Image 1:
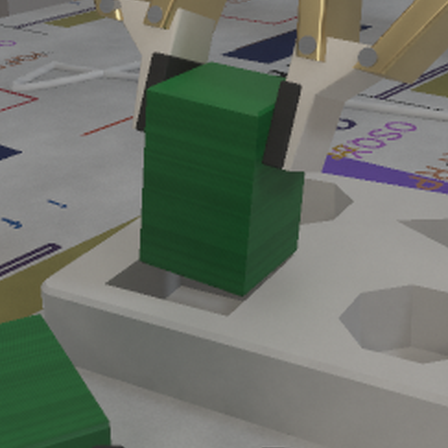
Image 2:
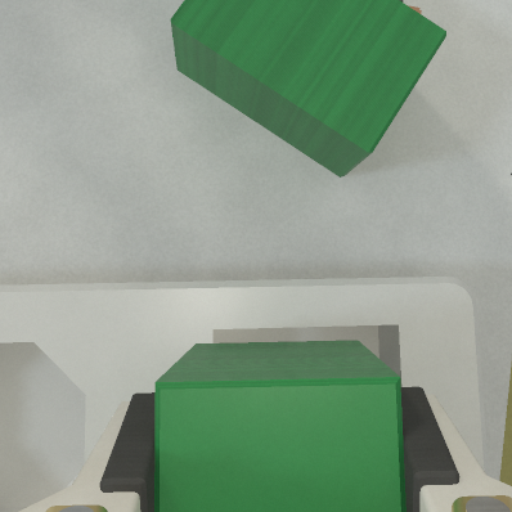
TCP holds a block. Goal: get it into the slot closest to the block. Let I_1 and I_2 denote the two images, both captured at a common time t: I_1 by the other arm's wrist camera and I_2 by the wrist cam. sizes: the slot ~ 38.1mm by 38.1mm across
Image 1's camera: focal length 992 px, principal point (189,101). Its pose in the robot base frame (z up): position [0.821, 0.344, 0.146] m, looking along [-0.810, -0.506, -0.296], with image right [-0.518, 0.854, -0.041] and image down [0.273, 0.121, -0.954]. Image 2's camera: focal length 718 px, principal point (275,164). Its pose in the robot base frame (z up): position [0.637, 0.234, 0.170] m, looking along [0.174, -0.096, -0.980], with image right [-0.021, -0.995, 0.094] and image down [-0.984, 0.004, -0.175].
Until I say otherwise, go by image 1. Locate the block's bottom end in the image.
(219,257)
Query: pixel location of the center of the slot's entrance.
(200,269)
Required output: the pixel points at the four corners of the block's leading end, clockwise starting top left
(142,262), (200,223), (293,252), (242,296)
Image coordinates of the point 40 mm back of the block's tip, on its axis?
(229,117)
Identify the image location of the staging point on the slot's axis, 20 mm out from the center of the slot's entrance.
(198,202)
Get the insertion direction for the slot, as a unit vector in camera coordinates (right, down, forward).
[0.04, 0.95, 0.30]
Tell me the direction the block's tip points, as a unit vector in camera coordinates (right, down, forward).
[-0.06, 0.95, 0.32]
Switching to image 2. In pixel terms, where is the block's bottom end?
(278,425)
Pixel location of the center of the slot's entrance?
(309,425)
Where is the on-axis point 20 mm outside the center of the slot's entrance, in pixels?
(326,446)
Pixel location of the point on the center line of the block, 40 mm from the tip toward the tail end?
(280,489)
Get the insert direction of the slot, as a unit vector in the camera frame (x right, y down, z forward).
[-0.09, 0.18, 0.98]
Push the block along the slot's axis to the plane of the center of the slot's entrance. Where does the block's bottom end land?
(275,420)
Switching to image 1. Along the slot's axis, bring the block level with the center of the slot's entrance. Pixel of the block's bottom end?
(220,276)
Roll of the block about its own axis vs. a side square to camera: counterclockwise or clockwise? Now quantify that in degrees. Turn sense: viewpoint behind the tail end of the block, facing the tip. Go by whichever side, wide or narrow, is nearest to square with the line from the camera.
Clockwise, 27.5 degrees
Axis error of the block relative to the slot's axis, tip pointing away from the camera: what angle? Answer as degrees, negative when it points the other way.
1.2
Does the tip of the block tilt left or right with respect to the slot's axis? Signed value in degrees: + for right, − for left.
-5.6
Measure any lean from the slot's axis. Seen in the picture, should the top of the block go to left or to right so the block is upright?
left
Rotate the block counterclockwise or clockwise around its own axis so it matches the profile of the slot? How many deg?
Clockwise, 0.1 degrees
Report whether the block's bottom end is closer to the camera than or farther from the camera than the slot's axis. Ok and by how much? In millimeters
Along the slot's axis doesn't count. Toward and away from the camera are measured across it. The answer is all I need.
Closer, 4.5 mm
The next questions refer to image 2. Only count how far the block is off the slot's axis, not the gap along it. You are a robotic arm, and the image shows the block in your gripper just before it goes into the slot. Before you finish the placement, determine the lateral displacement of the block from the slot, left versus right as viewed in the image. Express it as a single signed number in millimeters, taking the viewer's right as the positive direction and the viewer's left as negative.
-6.8 mm
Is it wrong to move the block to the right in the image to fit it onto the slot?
No
